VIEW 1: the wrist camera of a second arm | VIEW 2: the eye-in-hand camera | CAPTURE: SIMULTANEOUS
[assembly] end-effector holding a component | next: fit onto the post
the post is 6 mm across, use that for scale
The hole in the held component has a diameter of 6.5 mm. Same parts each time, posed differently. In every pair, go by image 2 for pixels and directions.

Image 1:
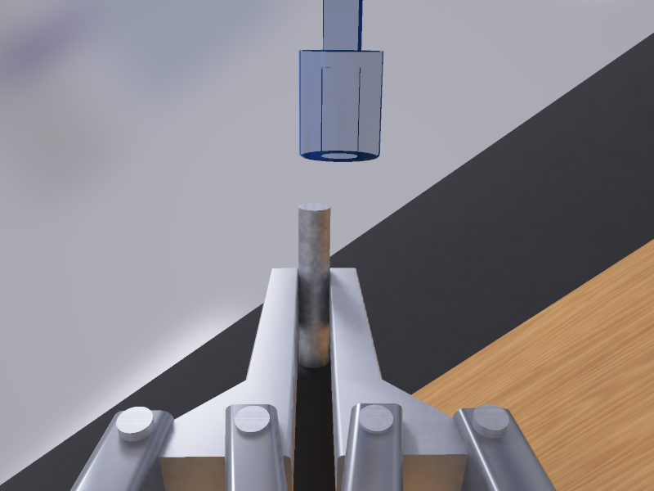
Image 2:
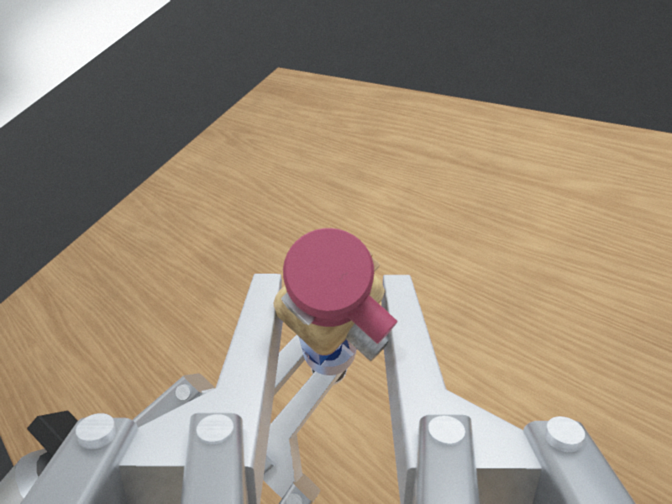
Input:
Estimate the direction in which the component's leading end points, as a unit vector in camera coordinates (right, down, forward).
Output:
[-0.01, 0.31, 0.95]

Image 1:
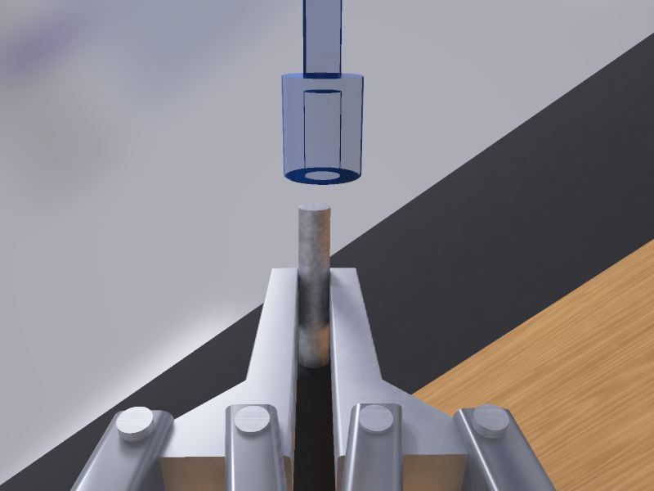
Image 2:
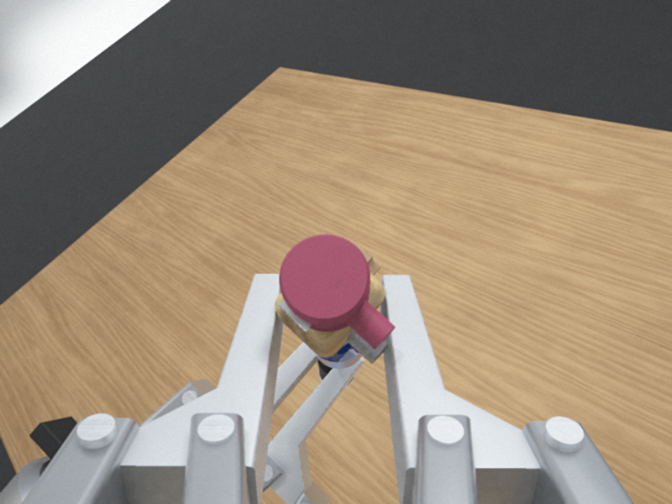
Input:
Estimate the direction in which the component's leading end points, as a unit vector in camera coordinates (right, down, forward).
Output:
[0.04, 0.28, 0.96]

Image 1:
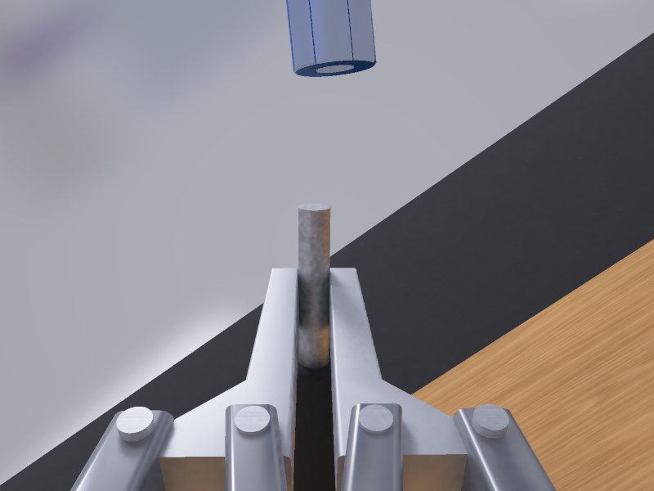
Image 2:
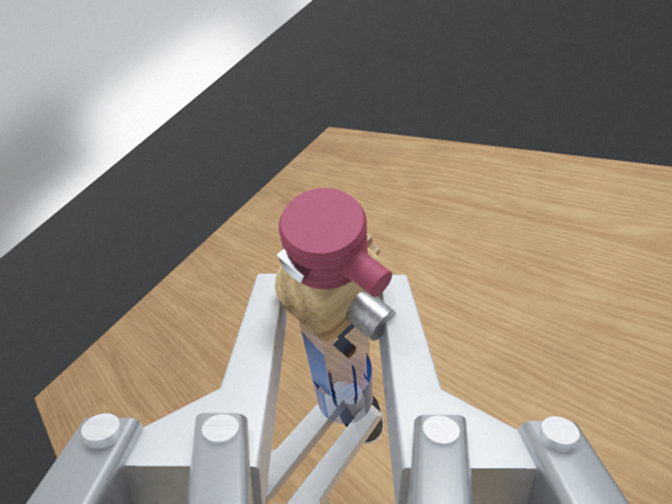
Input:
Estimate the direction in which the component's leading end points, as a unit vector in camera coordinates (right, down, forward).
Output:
[0.06, 0.57, 0.82]

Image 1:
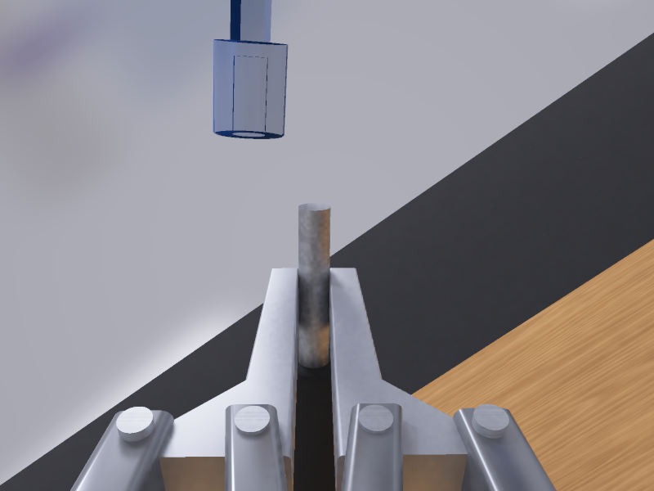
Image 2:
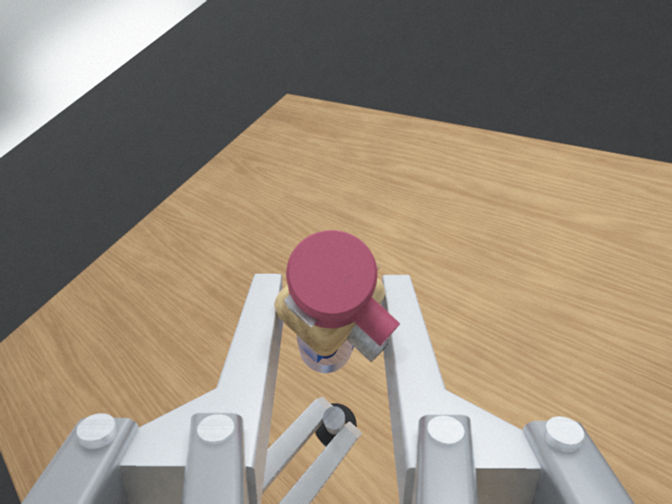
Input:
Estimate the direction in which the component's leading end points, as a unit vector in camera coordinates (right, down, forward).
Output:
[-0.03, 0.30, 0.95]

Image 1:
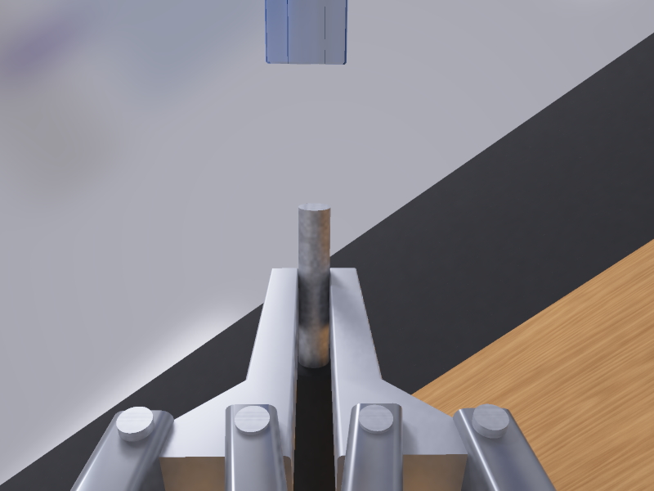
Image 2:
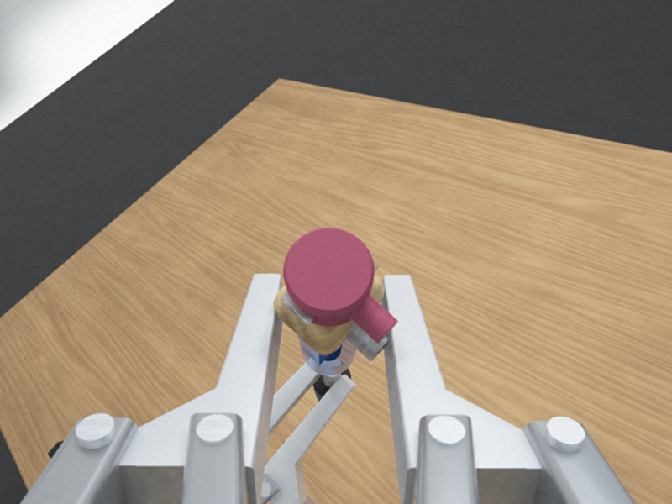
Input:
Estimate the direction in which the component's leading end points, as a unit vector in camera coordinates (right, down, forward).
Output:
[-0.01, 0.31, 0.95]

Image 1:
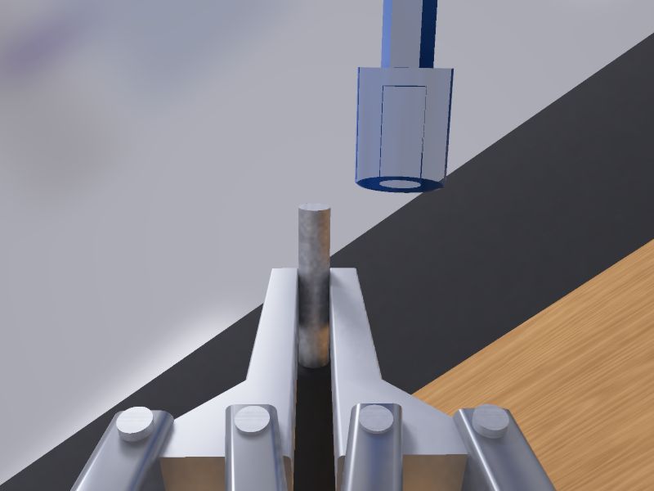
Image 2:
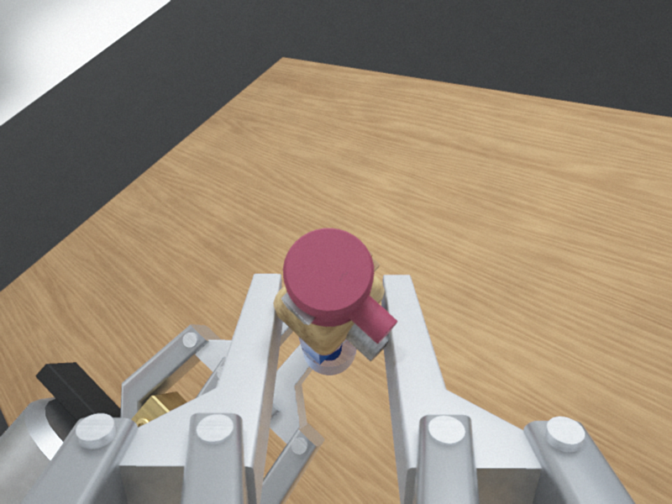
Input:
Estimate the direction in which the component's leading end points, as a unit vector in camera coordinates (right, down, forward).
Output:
[-0.01, 0.31, 0.95]
